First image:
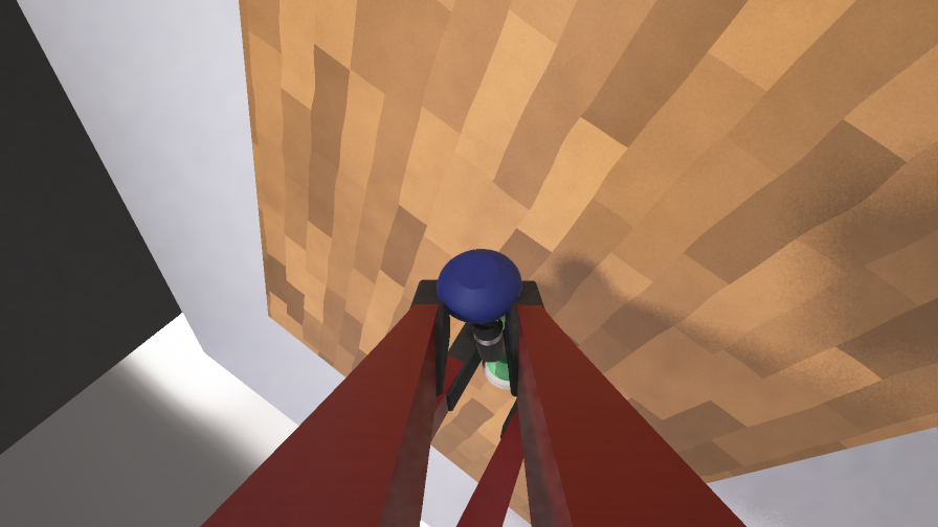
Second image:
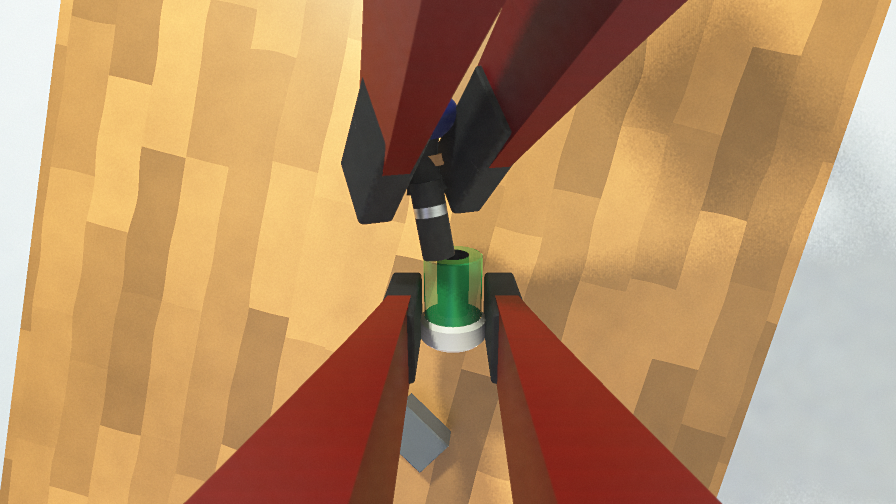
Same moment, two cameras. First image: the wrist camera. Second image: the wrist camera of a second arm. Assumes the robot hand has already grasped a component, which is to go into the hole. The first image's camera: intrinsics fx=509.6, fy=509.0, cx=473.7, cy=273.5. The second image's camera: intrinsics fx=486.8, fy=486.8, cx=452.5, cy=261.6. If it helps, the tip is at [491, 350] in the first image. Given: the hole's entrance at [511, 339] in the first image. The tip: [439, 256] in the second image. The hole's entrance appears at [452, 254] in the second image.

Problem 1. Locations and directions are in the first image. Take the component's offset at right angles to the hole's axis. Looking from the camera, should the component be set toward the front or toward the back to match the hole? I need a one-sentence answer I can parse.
It should be set toward the back.

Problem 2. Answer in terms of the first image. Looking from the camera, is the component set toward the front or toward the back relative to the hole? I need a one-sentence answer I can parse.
It is set toward the front.

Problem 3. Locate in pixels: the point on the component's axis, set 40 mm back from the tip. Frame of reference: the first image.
[478, 284]

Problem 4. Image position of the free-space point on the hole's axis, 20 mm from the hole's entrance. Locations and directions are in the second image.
[452, 190]

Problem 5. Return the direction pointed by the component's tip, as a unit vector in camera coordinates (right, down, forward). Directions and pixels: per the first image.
[0.12, 0.60, 0.79]

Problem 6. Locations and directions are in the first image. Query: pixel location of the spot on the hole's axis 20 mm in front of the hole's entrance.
[514, 318]

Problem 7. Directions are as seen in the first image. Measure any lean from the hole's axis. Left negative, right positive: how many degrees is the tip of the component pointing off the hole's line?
7°

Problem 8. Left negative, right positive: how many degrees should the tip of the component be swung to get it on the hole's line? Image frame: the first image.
-7°

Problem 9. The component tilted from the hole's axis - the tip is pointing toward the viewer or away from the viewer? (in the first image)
Toward

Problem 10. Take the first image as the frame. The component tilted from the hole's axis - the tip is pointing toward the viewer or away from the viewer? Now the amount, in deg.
Toward, 9 degrees

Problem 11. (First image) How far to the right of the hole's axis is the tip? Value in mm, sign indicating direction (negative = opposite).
-6.7

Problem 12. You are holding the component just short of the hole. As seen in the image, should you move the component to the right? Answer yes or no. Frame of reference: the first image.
Yes

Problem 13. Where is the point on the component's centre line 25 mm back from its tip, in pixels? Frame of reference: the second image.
[423, 171]

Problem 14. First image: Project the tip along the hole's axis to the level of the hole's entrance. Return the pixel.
[491, 352]

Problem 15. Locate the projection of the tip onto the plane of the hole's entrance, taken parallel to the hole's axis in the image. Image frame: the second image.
[439, 263]
